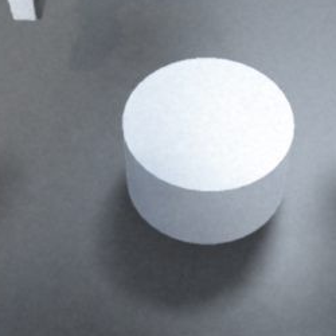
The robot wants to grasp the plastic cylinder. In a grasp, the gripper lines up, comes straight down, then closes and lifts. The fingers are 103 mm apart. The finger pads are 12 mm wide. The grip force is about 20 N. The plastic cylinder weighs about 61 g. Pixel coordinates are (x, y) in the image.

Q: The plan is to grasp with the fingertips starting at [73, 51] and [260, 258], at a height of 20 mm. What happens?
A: It's held firmly, and lifts cleanly.
